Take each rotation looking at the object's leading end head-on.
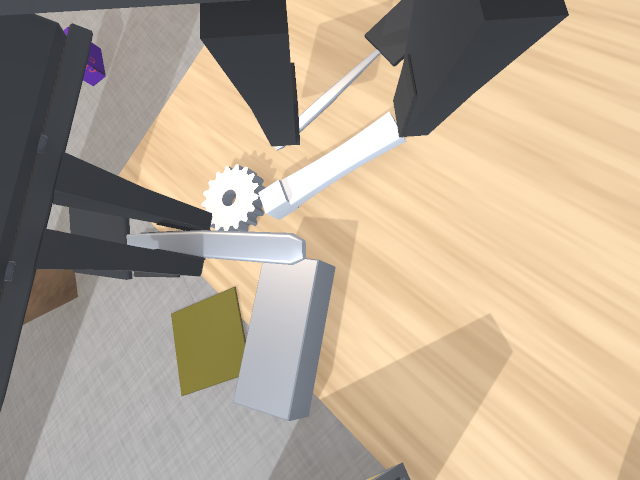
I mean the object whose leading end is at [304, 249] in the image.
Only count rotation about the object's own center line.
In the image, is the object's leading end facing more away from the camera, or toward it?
Toward

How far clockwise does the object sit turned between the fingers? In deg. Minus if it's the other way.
-17

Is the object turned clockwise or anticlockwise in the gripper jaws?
Anticlockwise
